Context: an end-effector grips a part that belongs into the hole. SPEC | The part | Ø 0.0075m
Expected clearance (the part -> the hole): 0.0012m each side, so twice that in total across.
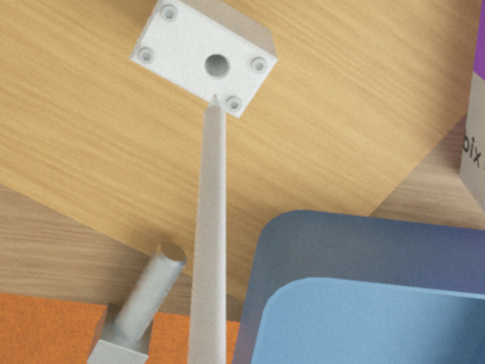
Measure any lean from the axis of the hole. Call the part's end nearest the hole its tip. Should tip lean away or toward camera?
away
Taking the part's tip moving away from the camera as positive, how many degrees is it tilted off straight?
-7°
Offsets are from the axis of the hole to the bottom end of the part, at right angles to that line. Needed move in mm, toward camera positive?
1 mm
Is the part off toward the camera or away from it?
away
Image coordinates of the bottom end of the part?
(215, 94)
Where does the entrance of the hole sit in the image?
(216, 66)
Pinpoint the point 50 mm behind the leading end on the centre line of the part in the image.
(212, 180)
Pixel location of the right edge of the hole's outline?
(228, 66)
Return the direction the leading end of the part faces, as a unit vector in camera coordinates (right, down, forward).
[0.00, -0.59, 0.81]
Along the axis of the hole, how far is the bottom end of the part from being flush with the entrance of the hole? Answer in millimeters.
27 mm
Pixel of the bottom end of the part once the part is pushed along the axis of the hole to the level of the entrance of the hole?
(216, 68)
